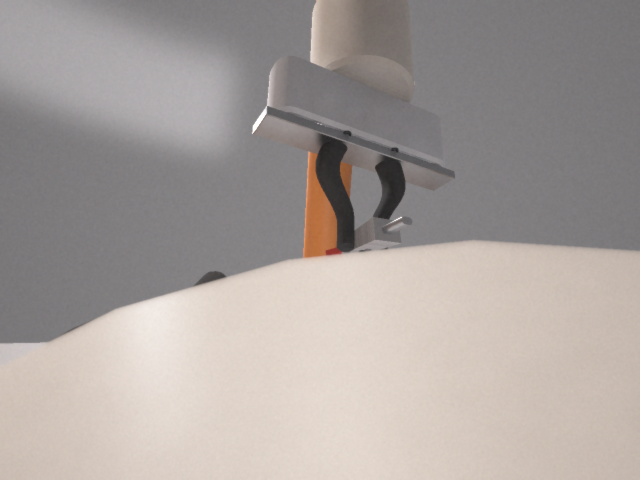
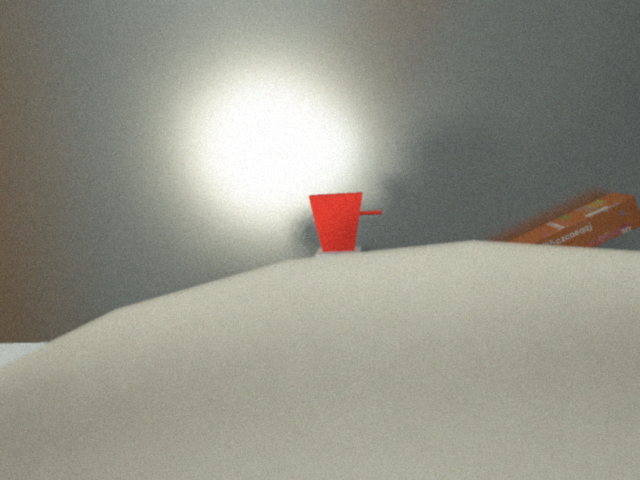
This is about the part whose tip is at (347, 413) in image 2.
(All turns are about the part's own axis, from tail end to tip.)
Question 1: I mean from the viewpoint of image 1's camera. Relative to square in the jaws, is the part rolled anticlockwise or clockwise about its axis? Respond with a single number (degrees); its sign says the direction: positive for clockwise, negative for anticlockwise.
-6

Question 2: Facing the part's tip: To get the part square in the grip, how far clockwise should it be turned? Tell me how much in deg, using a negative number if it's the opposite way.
6
